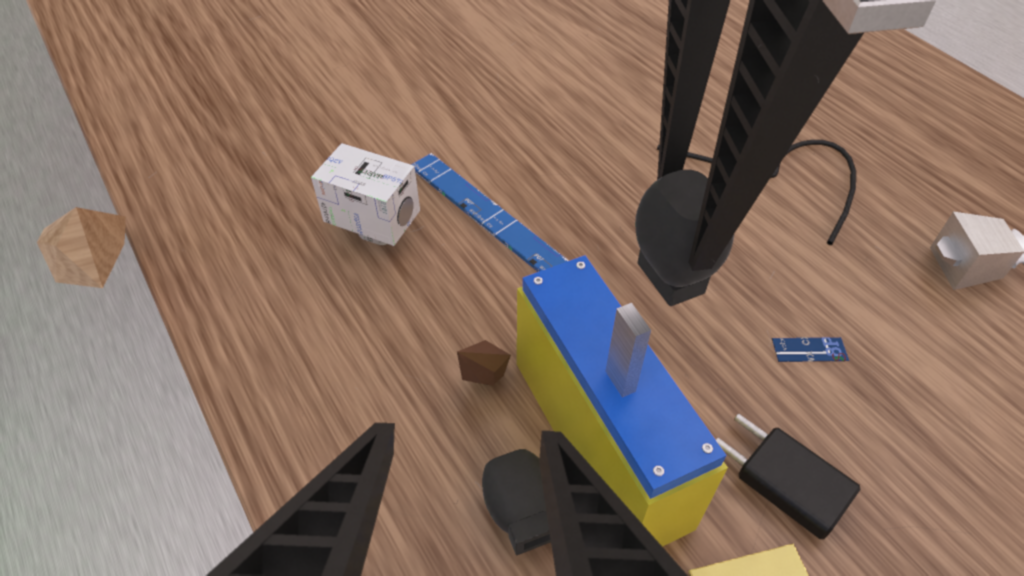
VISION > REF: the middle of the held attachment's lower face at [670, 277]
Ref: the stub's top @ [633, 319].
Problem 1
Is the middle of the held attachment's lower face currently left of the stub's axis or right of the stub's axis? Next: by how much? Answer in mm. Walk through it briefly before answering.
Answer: Leading end at [670, 277], stub at [633, 319]
Gap along the axis ≈ 18.9 mm
Pushed straight on, it lands at [662, 309]
Its miss has a component of 25.7 px right
Scale that way ≈ 2.66 px/mm
Offset = 25.7 / 2.66 = 9.7 mm
So: 9.7 mm right

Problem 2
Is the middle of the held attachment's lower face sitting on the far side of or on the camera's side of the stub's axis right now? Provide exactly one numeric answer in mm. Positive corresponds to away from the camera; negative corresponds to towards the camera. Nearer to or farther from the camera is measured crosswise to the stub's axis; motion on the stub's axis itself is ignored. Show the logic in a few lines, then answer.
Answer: Leading end at [670, 277], stub at [633, 319]
Gap along the axis ≈ 18.9 mm
Pushed straight on, it lands at [662, 309]
Its miss has a component of 16.5 px away from the camera
Scale that way ≈ 2.05 px/mm
Offset = 16.5 / 2.05 = 8.0 mm
So: 8.0

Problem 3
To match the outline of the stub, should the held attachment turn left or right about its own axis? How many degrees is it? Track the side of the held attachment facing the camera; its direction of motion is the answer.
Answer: 1° right

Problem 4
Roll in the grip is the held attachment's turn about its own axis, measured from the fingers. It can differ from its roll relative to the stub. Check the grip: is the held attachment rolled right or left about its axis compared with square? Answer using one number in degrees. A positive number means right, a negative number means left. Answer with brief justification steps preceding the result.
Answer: Across its leading end, its midline runs from [652, 284] to [688, 270]
Square in the fingers, that would run from [649, 280] to [691, 275]
So it's rolled about 16° right
So: 16

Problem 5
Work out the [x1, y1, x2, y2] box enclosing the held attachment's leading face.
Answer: [635, 249, 706, 307]

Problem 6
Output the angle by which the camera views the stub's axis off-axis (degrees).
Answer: 38

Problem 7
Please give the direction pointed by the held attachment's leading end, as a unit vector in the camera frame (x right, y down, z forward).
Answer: [0.00, 0.63, 0.78]

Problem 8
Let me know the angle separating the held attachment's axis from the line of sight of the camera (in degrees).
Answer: 41

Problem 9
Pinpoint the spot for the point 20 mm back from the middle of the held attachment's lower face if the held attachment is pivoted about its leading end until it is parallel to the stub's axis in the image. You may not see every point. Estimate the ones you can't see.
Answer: [680, 240]
